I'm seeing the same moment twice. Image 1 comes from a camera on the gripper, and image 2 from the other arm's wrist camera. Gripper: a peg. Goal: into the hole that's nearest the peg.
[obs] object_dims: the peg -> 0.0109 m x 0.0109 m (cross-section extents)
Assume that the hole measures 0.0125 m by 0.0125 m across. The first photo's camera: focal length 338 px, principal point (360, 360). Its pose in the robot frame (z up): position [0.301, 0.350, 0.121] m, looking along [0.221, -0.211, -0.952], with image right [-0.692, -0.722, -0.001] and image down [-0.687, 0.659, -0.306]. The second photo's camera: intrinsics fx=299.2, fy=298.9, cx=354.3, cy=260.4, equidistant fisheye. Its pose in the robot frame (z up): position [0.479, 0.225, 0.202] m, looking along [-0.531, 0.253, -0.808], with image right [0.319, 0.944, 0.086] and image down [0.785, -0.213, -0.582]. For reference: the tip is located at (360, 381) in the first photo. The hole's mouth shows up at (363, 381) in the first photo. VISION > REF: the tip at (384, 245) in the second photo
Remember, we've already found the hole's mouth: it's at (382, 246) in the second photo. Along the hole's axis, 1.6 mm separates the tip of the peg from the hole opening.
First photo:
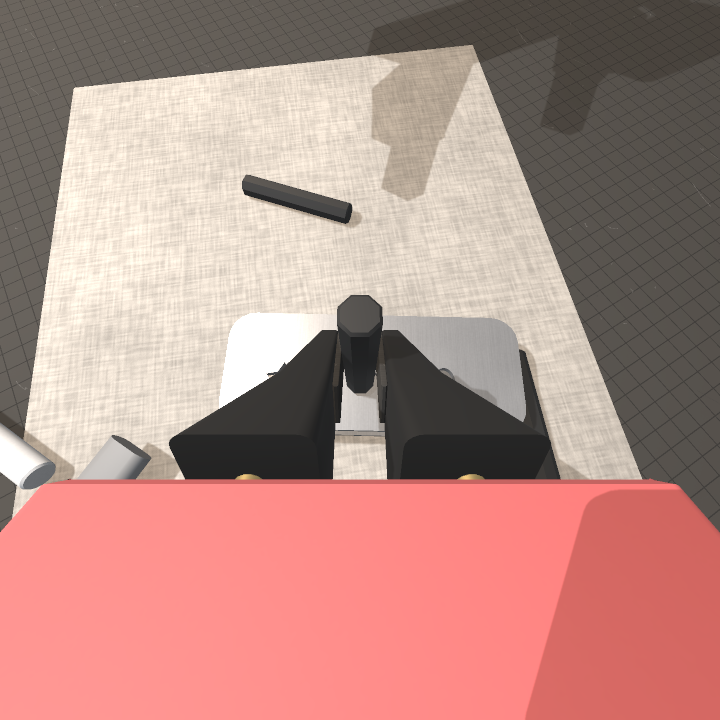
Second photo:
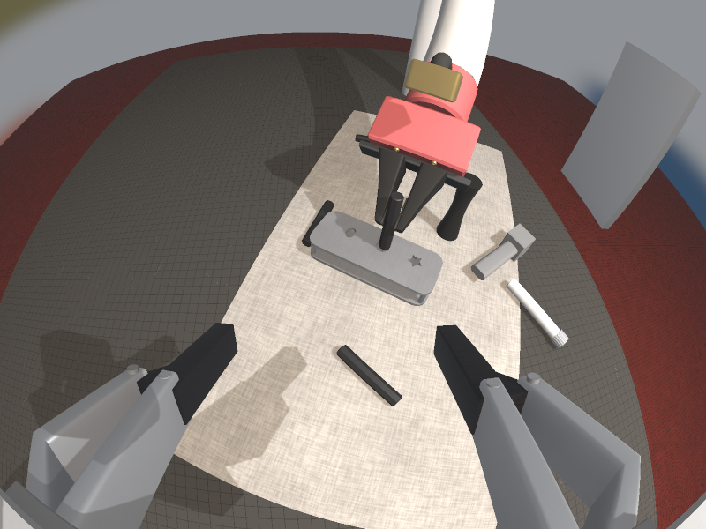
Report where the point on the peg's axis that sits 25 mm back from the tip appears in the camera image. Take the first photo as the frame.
(360, 363)
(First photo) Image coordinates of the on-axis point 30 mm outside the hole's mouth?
(364, 359)
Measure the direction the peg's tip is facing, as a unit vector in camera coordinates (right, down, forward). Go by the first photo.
[0.00, 0.31, 0.95]
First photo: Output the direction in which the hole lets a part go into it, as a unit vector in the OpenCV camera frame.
[0.00, 0.31, 0.95]
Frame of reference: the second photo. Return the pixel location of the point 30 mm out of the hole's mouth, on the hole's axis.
(387, 225)
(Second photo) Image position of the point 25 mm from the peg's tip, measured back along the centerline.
(388, 228)
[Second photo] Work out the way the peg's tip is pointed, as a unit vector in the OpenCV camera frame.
[-0.09, 0.58, 0.81]
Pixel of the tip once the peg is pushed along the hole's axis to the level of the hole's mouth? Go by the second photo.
(384, 246)
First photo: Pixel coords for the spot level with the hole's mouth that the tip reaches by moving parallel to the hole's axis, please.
(360, 382)
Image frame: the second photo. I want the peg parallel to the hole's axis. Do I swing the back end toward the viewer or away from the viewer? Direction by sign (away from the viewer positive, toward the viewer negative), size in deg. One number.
0.0
